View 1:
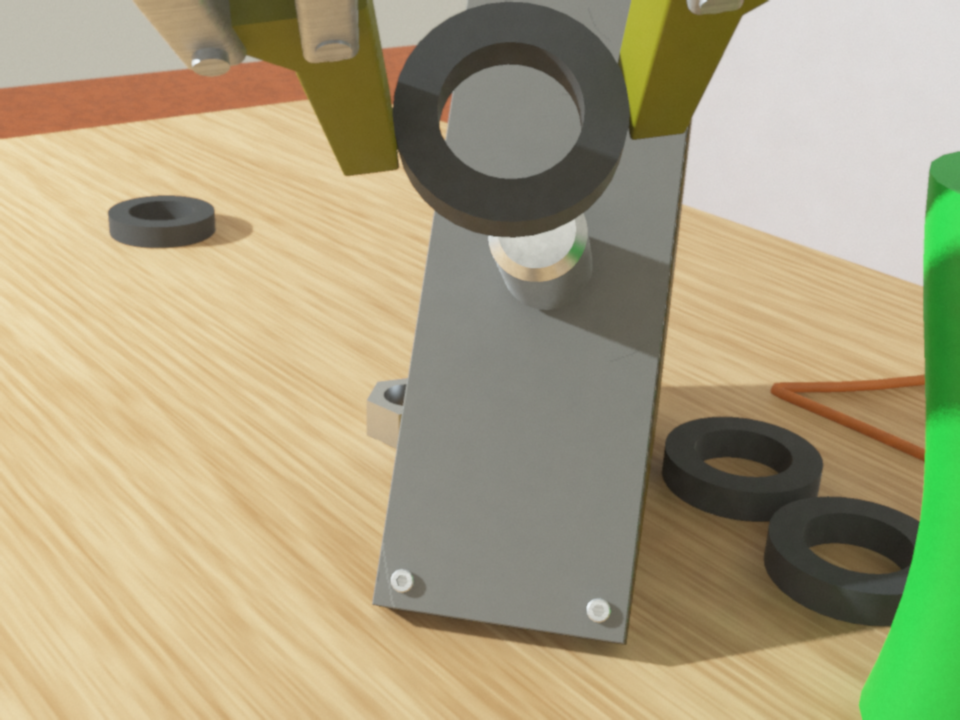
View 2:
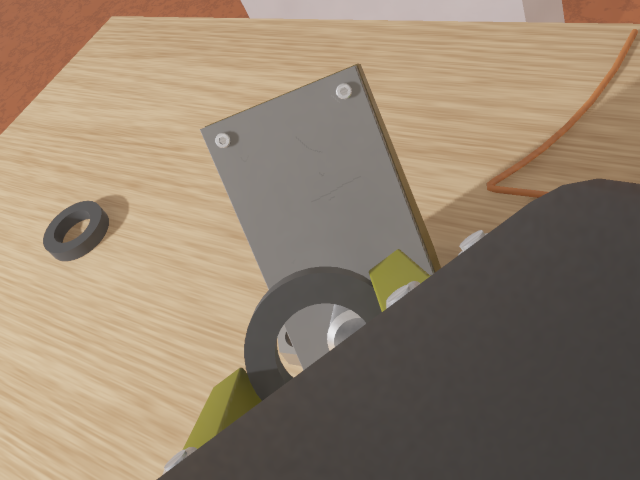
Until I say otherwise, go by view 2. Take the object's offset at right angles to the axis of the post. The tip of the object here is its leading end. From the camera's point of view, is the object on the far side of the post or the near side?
The near side
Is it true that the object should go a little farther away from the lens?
Yes
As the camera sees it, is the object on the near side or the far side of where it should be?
the near side
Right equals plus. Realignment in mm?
8.7 mm
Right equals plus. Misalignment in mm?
-8.7 mm
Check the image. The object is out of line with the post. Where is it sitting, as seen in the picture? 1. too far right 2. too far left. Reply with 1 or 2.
2
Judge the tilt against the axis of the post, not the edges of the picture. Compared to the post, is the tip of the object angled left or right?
Left.
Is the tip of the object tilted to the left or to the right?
The tip is tilted to the left.
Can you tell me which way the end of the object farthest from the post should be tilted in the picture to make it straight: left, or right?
Left
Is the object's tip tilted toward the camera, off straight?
No.
